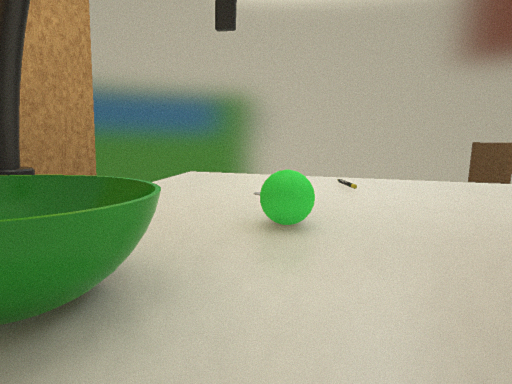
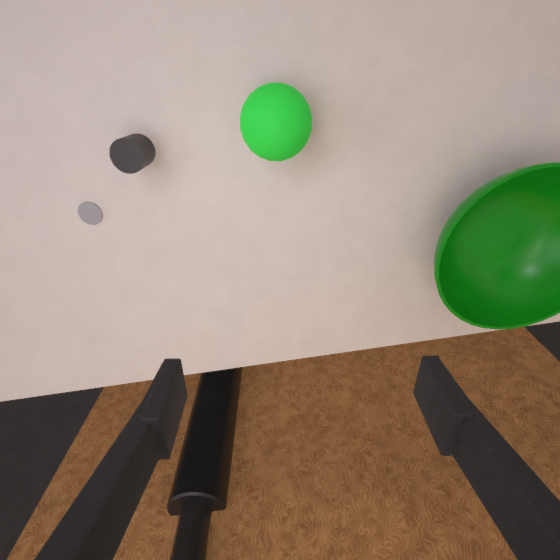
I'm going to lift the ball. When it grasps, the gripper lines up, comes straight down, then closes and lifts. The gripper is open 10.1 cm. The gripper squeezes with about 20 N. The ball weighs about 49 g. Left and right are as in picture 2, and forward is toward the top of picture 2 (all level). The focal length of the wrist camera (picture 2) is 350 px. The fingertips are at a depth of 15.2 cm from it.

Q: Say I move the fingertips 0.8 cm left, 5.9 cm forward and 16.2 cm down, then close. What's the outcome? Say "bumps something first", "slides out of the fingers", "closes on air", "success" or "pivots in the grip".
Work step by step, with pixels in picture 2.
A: Open fingertips: (211, 163) and (345, 162)
Their height above the table: 3.7 cm
Way in: clear.
The fingers overlap it by 1.0 cm from their tips.
They meet a corner or a slope.
That's too steep for friction to hold.
Answer: slides out of the fingers
